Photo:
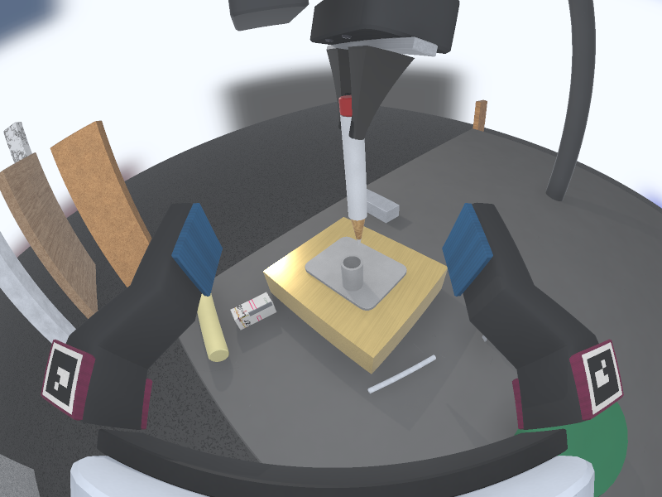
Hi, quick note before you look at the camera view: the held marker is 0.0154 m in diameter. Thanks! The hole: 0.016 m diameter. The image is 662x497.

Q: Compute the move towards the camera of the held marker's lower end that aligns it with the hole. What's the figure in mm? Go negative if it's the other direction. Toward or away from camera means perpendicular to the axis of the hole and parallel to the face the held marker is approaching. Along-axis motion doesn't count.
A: 8.7
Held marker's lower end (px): [359, 244]
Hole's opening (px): [351, 262]
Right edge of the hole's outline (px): [360, 261]
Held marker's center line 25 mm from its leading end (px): [358, 222]
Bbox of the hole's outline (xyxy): [343, 256, 360, 268]
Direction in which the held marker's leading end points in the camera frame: [0.10, 0.76, 0.65]
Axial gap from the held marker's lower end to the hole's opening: 12.6 mm
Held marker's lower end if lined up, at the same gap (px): [351, 251]
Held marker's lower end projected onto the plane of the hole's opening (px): [359, 255]
